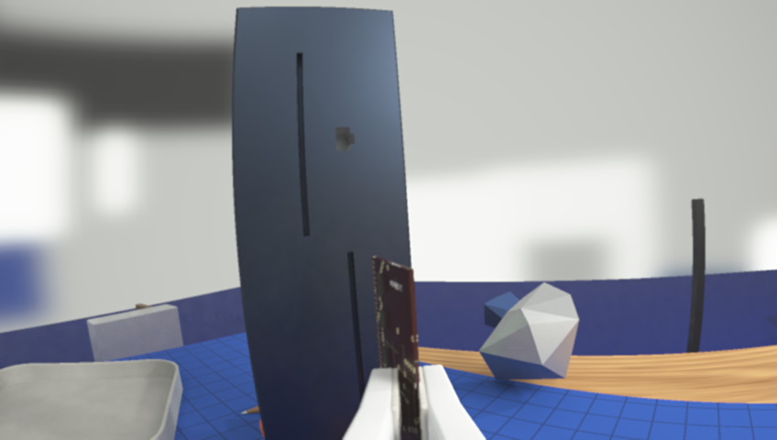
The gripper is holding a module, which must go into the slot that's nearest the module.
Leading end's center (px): (381, 367)
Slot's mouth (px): (357, 342)
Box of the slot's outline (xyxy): [347, 253, 368, 420]
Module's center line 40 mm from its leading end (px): (415, 410)
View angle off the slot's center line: 21 deg
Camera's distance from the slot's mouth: 20.0 cm
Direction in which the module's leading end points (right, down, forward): [-0.28, 0.01, 0.96]
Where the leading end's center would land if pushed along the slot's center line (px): (360, 338)
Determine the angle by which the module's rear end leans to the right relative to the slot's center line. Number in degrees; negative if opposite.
0
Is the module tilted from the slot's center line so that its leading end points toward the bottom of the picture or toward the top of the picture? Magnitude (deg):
0 deg
